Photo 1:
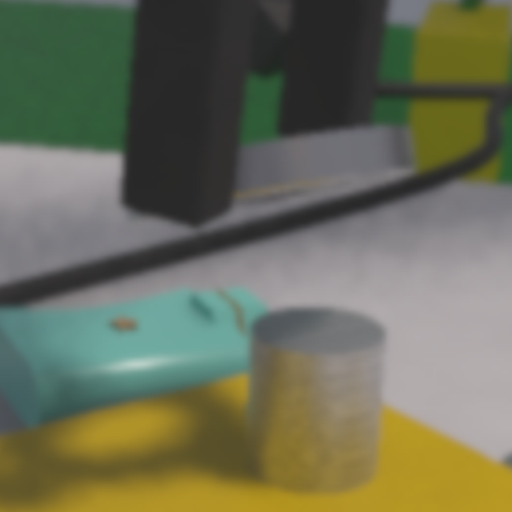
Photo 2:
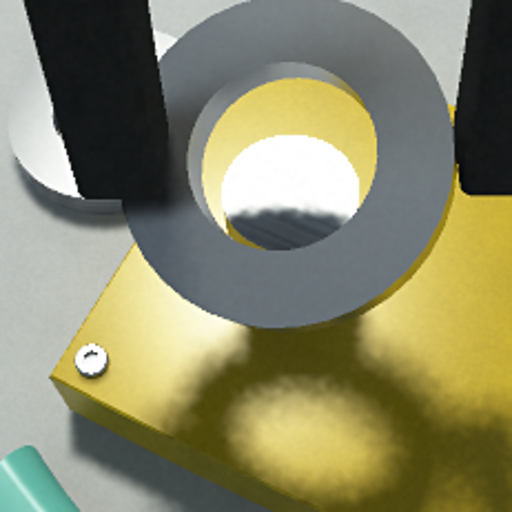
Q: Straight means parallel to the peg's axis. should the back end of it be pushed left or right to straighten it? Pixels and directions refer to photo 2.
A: right
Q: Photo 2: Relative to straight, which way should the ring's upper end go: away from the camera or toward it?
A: Its upper end should go away from the camera.
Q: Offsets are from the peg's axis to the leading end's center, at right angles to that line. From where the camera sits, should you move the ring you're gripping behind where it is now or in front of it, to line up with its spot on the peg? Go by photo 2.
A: Behind
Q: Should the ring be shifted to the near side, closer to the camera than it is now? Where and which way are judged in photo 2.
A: No
